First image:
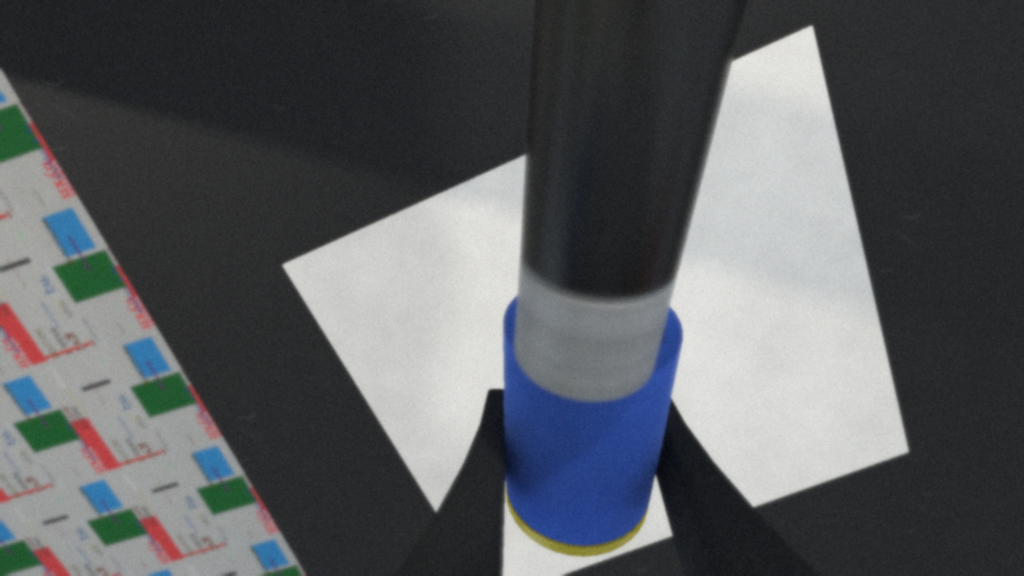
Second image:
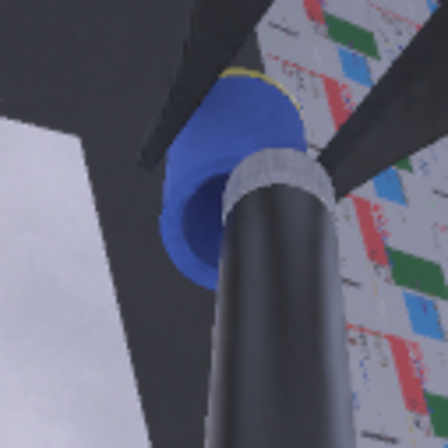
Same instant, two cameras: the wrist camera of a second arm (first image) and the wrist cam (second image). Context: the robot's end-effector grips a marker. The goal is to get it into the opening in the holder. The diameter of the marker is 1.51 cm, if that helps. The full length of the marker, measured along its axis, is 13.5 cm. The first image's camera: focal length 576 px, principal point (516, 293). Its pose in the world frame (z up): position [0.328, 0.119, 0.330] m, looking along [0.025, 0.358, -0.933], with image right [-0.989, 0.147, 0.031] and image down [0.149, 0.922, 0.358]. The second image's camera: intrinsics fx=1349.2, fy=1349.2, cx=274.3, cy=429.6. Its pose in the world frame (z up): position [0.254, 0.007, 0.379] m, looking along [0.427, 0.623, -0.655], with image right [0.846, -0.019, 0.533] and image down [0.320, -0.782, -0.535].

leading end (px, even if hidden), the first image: (582, 357)
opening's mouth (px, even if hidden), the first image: (591, 322)
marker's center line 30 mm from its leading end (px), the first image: (626, 74)
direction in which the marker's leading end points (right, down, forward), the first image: [-0.05, 0.81, 0.58]
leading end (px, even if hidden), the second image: (279, 196)
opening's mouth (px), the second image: (237, 227)
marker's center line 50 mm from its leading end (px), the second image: (280, 383)
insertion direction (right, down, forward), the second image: [-0.02, -0.59, 0.81]
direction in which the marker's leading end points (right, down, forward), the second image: [0.00, -0.55, 0.84]
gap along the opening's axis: 0.9 mm
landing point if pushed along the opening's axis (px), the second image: (279, 193)
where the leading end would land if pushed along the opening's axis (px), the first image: (582, 363)
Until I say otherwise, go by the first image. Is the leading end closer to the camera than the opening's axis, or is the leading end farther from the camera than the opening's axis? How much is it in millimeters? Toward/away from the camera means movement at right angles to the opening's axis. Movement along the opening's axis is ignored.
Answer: closer, 7.9 mm
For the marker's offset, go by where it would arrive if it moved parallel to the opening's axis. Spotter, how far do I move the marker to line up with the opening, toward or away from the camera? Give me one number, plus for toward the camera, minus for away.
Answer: -7.9 mm
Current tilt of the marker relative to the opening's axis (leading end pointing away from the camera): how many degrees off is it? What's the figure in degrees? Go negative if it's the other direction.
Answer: 1
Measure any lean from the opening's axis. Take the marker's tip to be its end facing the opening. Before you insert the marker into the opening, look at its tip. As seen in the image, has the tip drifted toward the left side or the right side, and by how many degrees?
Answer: The left side, 3 degrees
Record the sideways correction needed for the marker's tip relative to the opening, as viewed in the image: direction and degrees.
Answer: Right, 3°
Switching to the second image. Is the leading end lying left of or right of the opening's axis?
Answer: right
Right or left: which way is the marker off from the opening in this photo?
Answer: It's off to the right.
